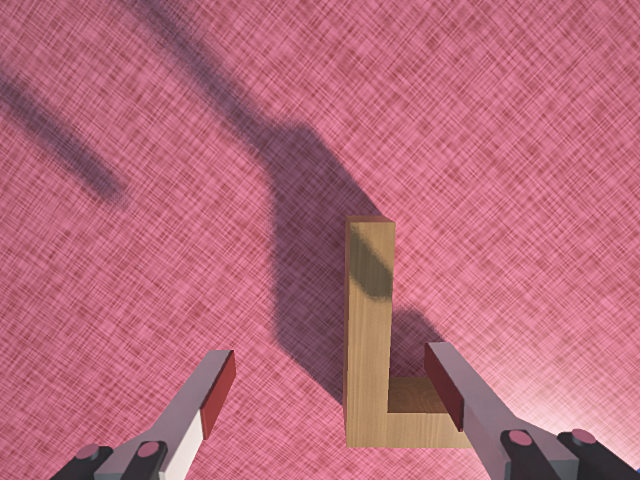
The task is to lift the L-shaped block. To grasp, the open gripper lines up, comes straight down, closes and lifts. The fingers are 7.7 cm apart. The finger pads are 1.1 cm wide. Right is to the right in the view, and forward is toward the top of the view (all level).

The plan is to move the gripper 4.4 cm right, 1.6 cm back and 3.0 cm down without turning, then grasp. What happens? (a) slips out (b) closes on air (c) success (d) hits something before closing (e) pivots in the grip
c

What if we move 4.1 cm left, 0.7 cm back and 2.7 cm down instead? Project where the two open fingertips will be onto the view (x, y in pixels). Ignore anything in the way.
(167, 344) and (322, 339)

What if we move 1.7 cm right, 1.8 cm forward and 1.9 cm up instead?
(268, 345) and (496, 337)

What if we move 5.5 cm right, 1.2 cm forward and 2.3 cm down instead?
(363, 311) and (527, 305)
